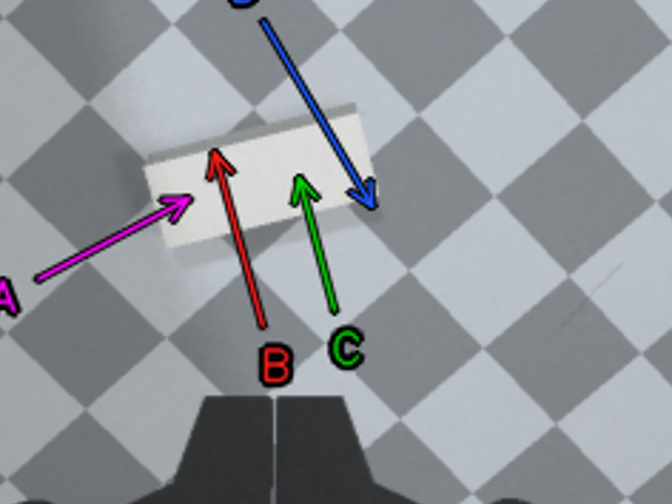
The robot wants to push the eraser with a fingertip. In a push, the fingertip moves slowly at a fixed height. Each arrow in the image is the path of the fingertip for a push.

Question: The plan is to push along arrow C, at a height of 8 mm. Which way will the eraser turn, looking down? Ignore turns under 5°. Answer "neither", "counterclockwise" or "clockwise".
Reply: counterclockwise
